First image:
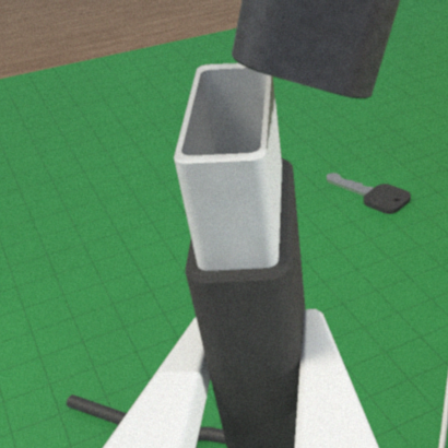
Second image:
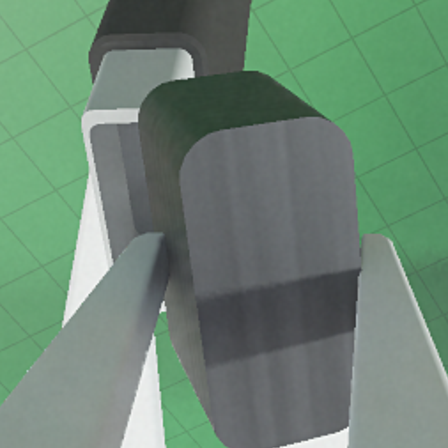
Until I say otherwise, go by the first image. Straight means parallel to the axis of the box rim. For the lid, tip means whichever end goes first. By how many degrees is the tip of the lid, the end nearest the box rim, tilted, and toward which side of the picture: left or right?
19° to the left
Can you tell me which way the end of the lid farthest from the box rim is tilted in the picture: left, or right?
Right
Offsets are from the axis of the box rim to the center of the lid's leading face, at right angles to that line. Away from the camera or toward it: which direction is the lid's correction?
Toward the camera.
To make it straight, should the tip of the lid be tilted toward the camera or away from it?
The tip should be tilted 11° away from the camera.
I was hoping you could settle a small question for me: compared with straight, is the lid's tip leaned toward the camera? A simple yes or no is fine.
Yes
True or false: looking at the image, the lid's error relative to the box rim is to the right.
True
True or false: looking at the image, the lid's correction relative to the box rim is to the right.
False
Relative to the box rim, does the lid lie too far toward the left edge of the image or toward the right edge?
It lies too far toward the right edge.
